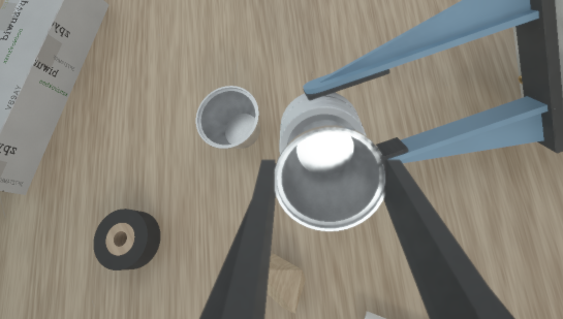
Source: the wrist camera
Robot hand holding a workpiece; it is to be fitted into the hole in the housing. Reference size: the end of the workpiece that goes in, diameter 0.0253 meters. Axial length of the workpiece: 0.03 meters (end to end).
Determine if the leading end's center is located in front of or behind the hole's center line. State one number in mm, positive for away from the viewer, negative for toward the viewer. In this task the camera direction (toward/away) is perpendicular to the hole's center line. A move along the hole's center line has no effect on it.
-2.9
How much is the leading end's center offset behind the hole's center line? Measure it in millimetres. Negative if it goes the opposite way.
-2.9
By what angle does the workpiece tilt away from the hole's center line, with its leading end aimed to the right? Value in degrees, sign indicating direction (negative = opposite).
0
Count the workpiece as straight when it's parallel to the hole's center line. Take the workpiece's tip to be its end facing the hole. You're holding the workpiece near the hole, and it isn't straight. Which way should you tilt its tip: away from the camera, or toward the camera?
toward
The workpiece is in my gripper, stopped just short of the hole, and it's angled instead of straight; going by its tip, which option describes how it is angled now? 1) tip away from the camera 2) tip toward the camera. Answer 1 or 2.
1
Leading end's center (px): (325,148)
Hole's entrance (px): (323,148)
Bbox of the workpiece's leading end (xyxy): [294, 119, 355, 176]
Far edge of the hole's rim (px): (329,179)
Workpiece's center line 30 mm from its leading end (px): (330,181)
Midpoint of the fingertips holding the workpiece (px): (328,173)
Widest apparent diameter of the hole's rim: 73 px
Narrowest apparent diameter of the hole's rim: 65 px
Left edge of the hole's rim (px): (287,154)
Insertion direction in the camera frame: [-0.01, -0.36, 0.93]
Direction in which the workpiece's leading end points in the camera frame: [0.00, -0.29, 0.96]
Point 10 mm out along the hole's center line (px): (325,158)
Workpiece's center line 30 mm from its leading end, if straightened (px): (331,186)
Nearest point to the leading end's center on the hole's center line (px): (324,155)
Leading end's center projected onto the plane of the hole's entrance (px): (323,141)
